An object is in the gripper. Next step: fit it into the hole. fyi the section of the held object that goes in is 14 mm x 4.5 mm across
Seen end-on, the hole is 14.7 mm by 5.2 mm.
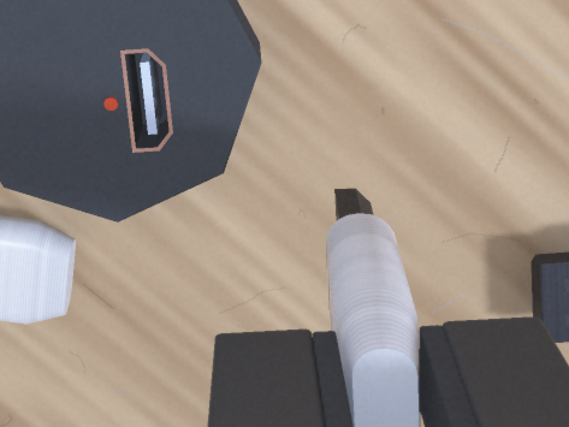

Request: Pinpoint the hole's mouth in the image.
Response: [148, 100]
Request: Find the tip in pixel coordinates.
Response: [354, 236]
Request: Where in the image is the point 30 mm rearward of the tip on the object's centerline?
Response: [385, 406]
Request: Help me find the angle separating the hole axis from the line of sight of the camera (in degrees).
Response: 22°
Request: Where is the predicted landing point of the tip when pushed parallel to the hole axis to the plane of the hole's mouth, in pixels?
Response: [341, 186]
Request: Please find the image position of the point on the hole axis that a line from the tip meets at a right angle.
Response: [136, 140]
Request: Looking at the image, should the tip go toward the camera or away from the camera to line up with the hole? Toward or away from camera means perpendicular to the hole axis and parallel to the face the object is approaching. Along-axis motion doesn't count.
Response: Toward
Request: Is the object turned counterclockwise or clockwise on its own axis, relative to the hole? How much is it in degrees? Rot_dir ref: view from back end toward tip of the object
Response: 0°
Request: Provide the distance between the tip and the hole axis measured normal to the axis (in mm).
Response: 31 mm
